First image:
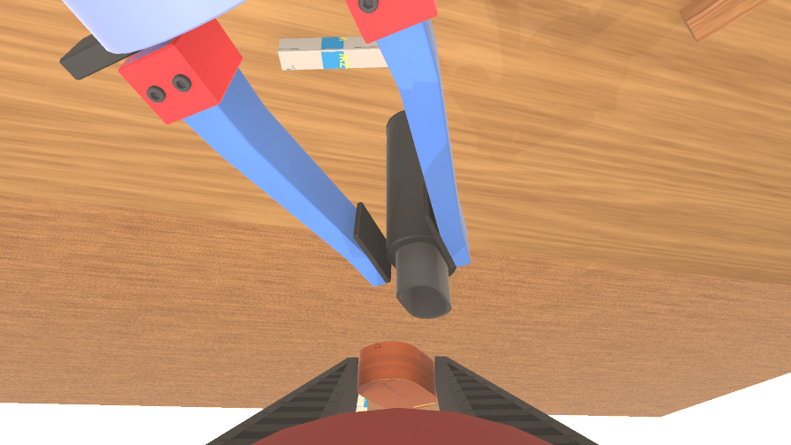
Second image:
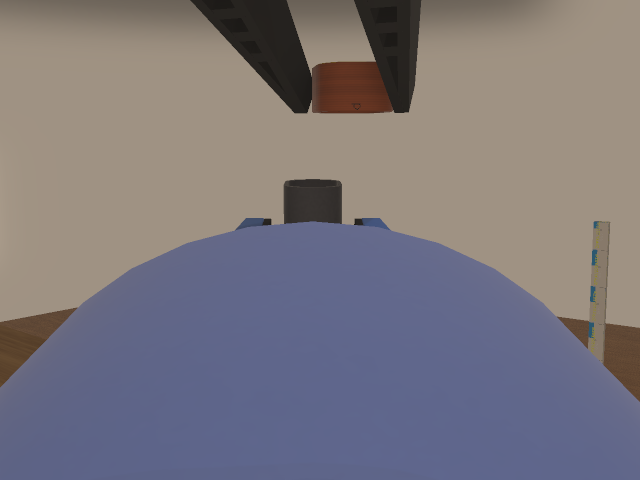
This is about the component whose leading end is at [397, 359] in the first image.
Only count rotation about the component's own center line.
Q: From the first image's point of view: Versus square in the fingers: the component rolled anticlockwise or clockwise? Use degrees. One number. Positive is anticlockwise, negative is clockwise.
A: 30
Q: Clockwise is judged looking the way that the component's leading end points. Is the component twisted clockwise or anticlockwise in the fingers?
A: Anticlockwise
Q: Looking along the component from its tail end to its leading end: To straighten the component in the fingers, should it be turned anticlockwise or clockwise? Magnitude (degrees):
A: Clockwise, 30 degrees
